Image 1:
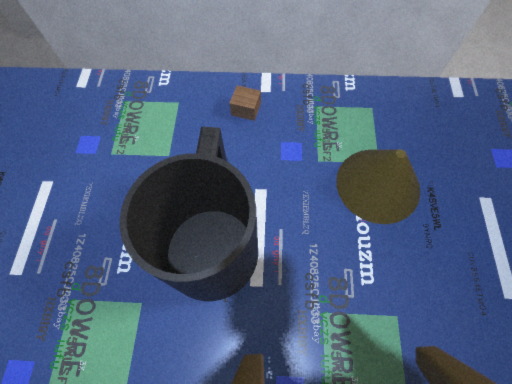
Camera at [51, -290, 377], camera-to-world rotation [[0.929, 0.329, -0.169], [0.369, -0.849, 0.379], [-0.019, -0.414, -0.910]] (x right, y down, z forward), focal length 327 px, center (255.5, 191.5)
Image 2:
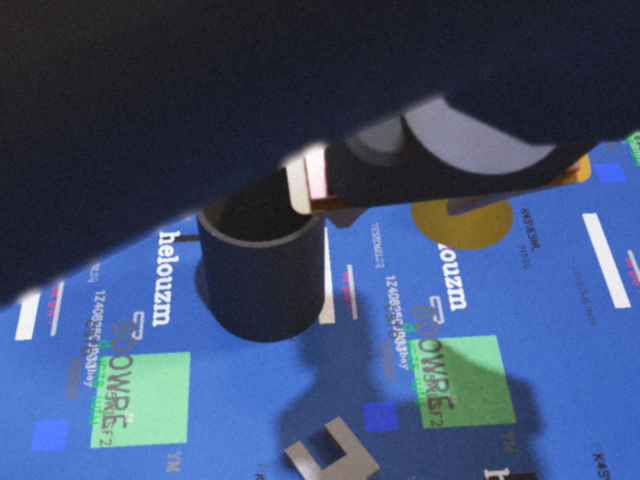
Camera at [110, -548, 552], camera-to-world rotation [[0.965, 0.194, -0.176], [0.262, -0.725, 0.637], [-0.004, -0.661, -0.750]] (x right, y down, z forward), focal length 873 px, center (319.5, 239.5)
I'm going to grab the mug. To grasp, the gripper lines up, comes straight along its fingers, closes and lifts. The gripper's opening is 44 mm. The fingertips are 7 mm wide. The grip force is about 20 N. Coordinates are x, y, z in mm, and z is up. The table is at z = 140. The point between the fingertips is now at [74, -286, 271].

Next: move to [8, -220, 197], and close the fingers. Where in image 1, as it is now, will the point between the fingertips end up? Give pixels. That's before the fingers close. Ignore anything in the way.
[237, 193]

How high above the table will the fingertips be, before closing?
57 mm

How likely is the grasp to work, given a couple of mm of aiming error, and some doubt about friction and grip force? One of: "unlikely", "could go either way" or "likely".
likely
